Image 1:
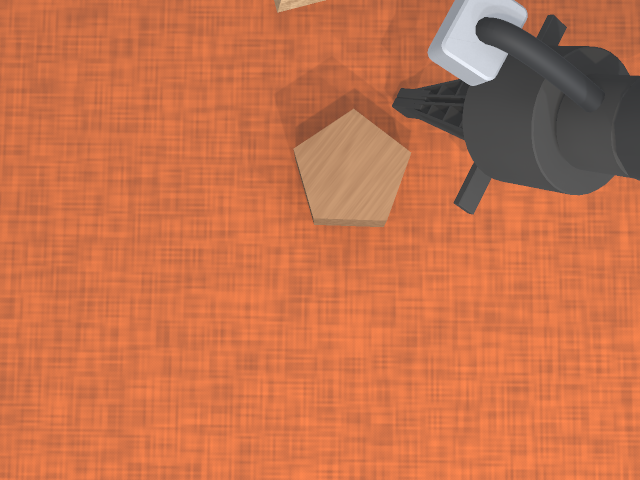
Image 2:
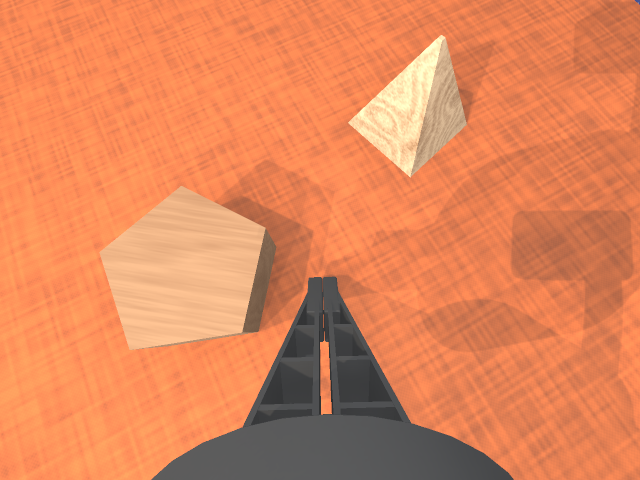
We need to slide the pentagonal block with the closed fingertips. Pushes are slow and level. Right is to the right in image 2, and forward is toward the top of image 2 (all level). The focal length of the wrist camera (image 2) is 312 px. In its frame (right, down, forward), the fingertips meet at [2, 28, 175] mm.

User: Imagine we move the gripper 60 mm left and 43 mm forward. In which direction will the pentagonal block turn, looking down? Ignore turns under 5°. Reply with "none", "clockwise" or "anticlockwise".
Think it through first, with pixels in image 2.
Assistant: The push goes from [322, 290] to [222, 218].
In image 2, it goes mostly left.
The center of mass is at [198, 272]. Projected to the push's height, it's at [206, 276].
The push's line passes above the center of mass.
Pushing left, above the center of mass, turns it counterclockwise.
Answer: anticlockwise

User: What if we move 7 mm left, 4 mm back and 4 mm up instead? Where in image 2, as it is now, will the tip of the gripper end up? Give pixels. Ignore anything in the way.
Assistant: [309, 297]

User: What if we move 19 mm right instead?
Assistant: [357, 290]

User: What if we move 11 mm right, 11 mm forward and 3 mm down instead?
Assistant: [341, 271]

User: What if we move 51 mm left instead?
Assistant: [231, 290]
